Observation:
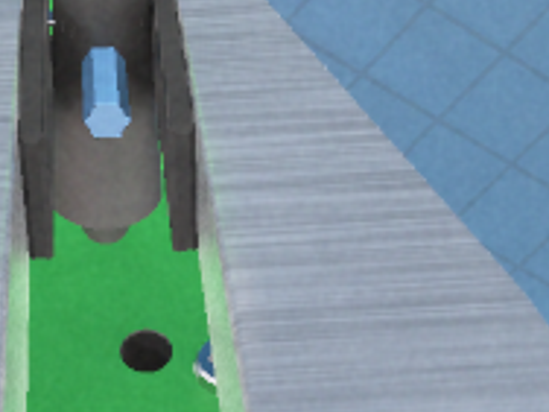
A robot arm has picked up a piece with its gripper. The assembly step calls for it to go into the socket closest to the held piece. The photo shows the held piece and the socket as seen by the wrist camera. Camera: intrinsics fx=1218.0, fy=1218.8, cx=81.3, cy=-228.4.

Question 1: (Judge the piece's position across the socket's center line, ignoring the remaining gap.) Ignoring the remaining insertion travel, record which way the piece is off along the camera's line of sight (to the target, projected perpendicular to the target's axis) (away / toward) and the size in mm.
Away, 0.9 mm

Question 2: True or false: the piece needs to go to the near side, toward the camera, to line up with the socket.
True

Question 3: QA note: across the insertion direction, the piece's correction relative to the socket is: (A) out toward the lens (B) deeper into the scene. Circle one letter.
A

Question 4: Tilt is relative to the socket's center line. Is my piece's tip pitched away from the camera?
No.

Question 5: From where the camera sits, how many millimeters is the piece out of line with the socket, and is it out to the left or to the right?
3.5 mm, to the left

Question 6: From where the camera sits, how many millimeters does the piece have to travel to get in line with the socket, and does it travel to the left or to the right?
3.5 mm, to the right

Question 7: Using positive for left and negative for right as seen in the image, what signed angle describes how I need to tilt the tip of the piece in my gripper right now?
-2°

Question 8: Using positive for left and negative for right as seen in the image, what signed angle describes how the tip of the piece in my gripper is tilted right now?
2°

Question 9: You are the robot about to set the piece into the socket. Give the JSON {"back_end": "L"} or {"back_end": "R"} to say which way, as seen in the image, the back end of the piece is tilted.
{"back_end": "R"}
